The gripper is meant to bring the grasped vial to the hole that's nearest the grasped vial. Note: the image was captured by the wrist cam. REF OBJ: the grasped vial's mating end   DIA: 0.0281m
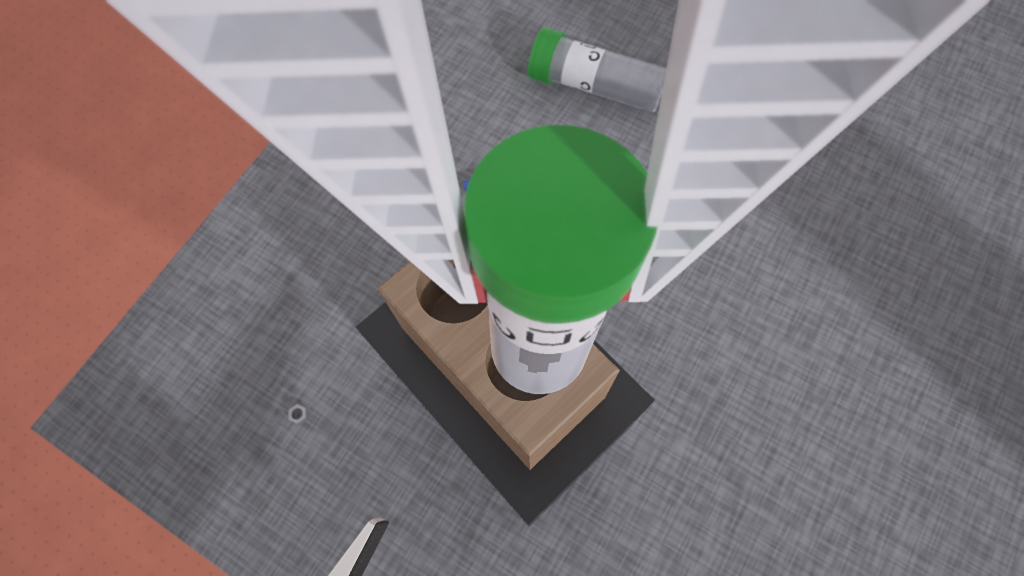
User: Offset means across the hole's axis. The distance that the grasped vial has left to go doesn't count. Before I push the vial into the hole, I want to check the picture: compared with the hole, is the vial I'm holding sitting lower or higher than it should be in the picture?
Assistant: lower
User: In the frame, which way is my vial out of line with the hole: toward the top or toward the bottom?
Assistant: bottom
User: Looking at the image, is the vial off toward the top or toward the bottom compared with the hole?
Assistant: It's off toward the bottom of the image.
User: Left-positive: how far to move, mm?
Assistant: 4.2 mm
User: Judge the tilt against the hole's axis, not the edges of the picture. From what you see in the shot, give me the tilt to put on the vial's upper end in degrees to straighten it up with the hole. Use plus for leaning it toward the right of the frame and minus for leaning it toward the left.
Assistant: -2°
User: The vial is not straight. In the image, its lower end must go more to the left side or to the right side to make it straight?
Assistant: right
